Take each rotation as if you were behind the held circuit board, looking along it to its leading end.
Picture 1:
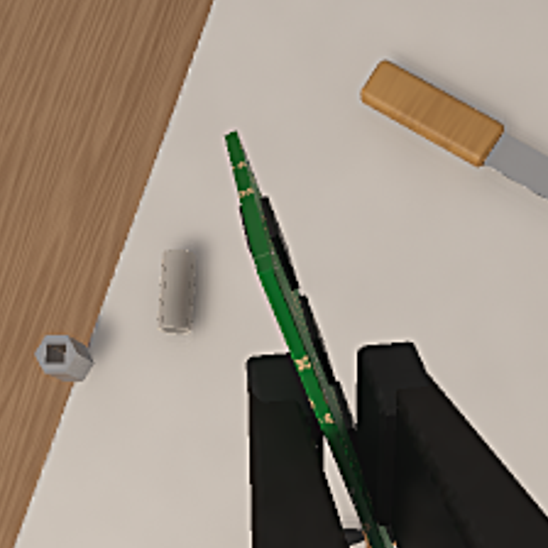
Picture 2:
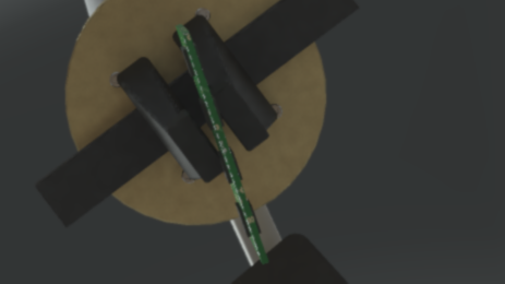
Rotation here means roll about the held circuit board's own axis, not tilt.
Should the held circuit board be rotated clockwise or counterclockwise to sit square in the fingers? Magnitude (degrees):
Clockwise, 17.8°
